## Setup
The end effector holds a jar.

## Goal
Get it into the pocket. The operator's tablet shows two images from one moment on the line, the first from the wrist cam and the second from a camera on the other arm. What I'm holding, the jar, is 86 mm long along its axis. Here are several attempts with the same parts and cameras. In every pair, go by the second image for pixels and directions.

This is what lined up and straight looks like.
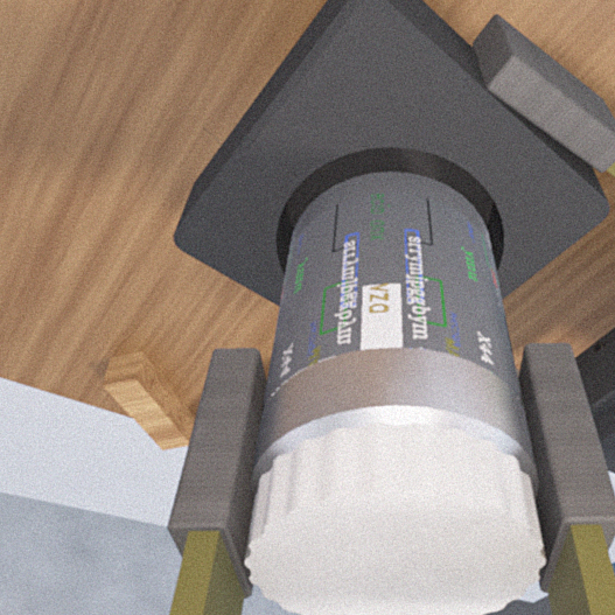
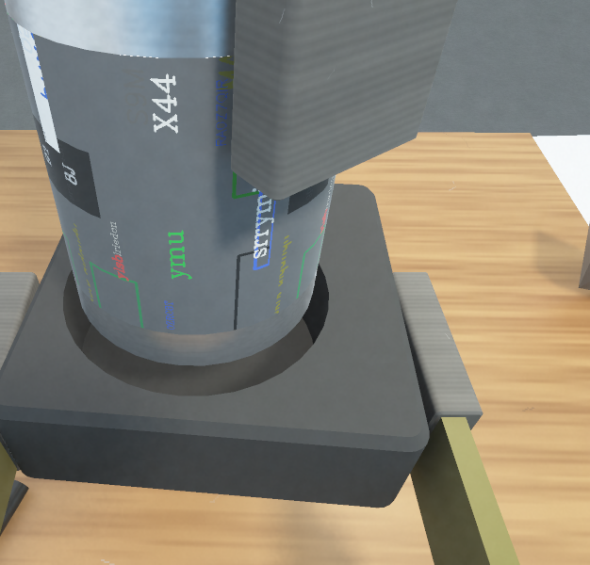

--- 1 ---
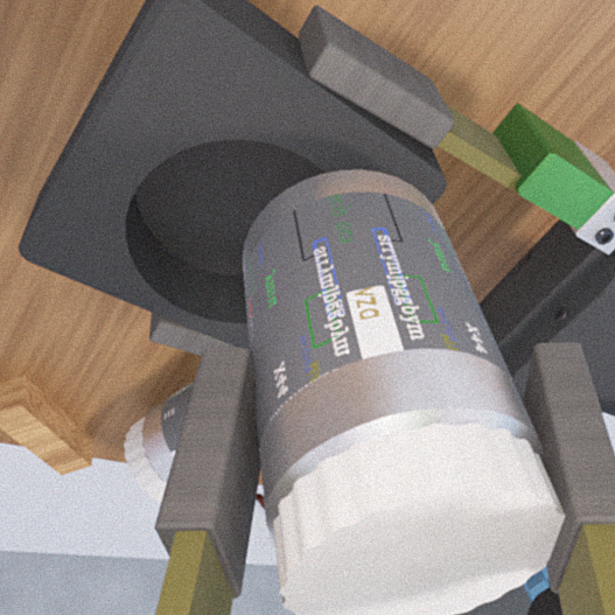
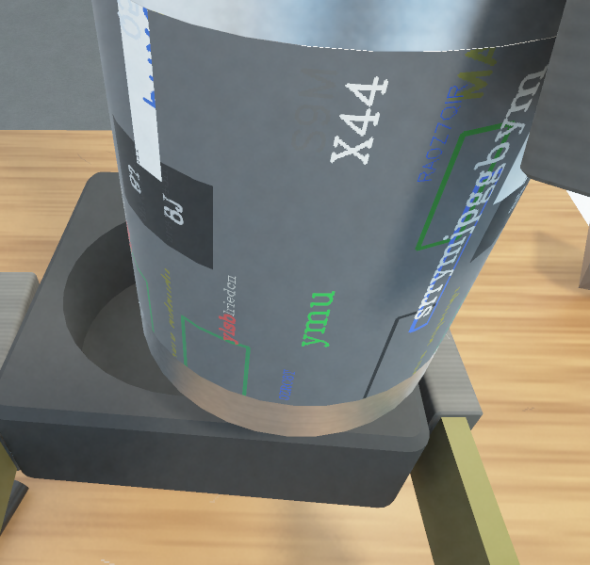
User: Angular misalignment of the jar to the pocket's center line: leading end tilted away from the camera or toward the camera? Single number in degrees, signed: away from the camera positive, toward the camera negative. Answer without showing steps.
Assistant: 3
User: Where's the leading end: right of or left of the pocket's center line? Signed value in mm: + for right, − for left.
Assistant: 18
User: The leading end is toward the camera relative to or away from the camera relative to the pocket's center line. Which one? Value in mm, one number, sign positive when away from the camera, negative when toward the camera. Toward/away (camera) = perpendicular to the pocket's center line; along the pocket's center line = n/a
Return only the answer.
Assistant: -19

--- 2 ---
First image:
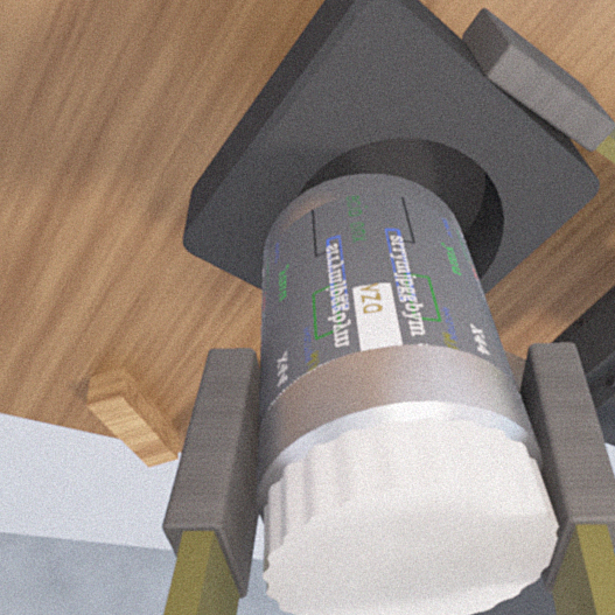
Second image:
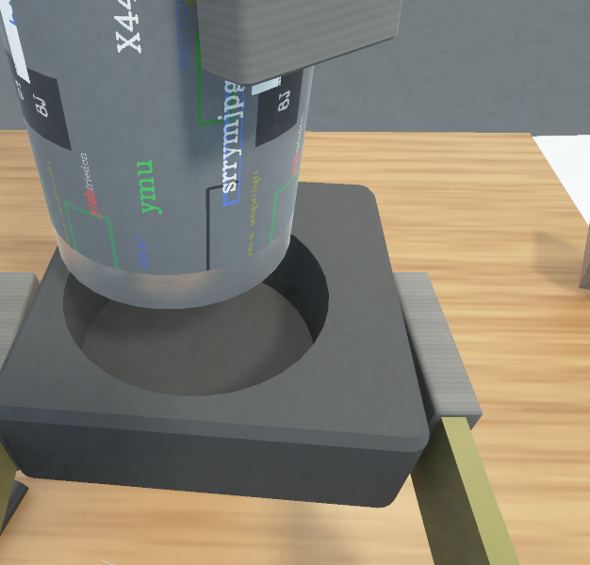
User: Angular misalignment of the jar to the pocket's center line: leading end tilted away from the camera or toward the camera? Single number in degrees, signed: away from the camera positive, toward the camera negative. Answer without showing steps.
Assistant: 0
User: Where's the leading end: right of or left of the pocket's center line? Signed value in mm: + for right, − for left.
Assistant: -4
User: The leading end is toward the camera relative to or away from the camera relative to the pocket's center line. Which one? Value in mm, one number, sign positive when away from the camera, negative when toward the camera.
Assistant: 9
